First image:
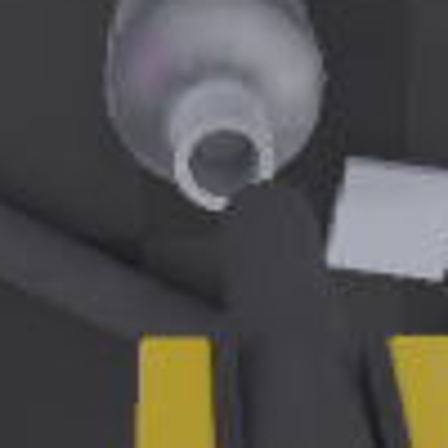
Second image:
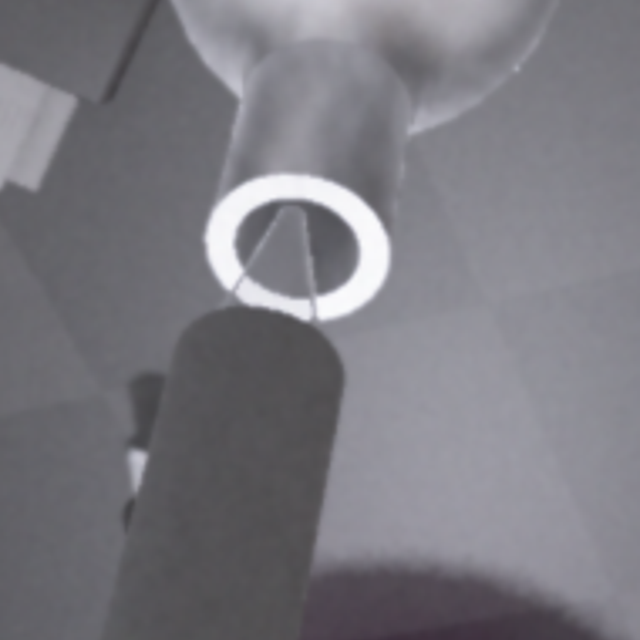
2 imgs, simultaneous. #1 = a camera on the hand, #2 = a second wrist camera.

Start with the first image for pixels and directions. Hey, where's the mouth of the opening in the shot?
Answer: [224, 163]

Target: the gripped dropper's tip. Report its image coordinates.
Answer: [258, 180]

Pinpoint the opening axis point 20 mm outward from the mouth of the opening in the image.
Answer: [230, 216]

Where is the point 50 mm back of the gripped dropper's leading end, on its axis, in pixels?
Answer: [287, 343]

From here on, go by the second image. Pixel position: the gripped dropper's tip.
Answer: [292, 214]

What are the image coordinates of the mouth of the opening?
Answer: [297, 249]

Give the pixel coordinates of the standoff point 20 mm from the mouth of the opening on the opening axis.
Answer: [256, 441]

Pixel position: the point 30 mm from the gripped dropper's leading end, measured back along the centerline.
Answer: [225, 520]

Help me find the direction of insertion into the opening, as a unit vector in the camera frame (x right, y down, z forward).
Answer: [0.16, -0.74, 0.66]

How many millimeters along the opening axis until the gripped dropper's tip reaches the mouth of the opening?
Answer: 2.0 mm

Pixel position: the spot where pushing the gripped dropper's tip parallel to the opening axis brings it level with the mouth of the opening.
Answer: [296, 196]

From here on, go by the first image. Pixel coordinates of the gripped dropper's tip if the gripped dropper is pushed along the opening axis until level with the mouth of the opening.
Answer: [257, 175]

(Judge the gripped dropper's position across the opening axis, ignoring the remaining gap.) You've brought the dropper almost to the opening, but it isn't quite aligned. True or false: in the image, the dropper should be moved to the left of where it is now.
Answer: True

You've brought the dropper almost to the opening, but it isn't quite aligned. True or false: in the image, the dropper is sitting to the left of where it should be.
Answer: False

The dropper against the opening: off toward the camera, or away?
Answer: away

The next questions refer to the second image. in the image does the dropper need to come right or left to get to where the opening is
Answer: right
